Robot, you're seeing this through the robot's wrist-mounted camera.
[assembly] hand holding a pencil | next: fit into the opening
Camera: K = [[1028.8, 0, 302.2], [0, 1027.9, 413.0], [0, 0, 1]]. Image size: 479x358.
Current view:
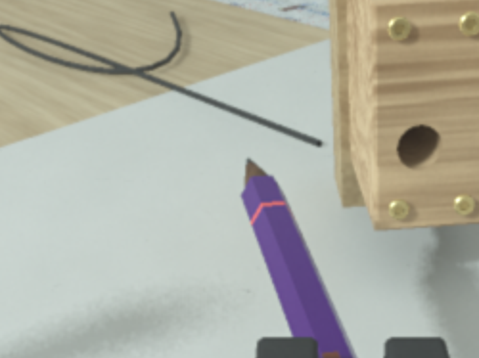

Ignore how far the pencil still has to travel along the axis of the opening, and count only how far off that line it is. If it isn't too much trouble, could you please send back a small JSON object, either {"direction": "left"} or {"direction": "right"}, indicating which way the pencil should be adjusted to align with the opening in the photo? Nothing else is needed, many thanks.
{"direction": "right"}
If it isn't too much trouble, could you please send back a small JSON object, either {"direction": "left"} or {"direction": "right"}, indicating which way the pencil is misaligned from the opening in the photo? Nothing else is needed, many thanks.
{"direction": "left"}
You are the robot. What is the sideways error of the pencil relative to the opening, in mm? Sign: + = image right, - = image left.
-36.9 mm
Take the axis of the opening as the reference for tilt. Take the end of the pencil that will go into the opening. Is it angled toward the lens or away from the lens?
Toward the lens
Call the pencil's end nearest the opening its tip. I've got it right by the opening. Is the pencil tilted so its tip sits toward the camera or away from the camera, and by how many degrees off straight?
Tip toward the camera, 7°
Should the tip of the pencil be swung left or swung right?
It should be swung right.
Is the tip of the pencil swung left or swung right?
It's swung left.
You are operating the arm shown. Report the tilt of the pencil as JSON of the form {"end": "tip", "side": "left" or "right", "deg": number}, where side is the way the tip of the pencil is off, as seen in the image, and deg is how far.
{"end": "tip", "side": "left", "deg": 6}
